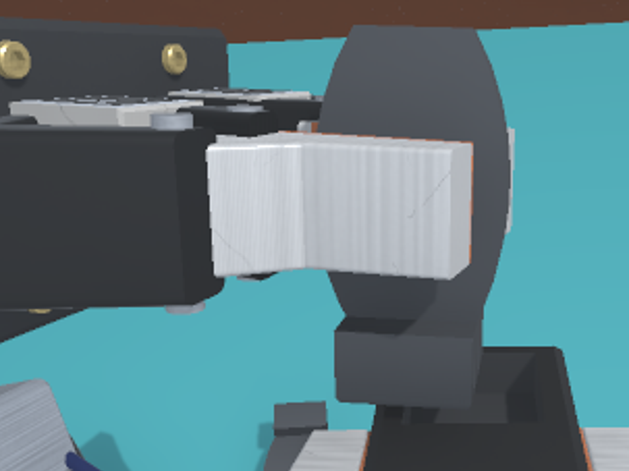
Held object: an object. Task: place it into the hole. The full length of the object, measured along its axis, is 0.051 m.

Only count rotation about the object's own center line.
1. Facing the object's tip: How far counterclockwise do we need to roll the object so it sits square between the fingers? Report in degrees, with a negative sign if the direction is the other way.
12

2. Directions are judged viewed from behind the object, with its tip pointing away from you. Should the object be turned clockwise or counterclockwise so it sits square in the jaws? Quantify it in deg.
Clockwise, 12°

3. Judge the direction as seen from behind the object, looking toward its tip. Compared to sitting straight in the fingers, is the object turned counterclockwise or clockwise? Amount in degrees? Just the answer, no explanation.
Counterclockwise, 12°
